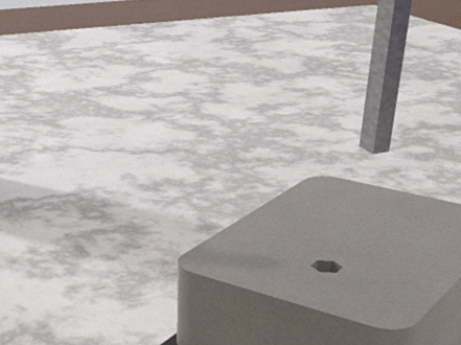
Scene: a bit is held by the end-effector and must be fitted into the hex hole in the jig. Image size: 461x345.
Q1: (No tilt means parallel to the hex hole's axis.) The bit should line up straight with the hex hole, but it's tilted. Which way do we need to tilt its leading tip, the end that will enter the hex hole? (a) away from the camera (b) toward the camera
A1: b

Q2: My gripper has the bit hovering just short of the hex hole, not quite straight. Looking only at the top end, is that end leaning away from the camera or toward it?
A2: Toward the camera.

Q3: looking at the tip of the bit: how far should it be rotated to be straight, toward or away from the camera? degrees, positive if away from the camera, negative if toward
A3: -19.7°

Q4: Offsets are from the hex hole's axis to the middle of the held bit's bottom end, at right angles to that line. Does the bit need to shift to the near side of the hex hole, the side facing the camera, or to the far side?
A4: far

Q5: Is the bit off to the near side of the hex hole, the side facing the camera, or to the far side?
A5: near

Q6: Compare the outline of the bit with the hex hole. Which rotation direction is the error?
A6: Counterclockwise

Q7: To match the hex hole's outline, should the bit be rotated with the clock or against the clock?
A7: with

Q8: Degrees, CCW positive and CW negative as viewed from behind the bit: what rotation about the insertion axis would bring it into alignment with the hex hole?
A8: -17.7°

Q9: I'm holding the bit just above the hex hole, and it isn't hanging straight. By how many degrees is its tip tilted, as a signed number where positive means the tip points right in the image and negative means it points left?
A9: -3.5°

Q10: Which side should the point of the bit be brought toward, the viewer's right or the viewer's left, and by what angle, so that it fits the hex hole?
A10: The viewer's right, 3.5°

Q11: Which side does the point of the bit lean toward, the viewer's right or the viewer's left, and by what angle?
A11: The viewer's left, 3.5°

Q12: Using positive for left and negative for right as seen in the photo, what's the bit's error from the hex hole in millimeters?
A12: -7.3 mm

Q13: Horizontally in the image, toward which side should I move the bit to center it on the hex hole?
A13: The left.

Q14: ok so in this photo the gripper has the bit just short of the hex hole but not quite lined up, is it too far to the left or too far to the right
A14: too far to the right
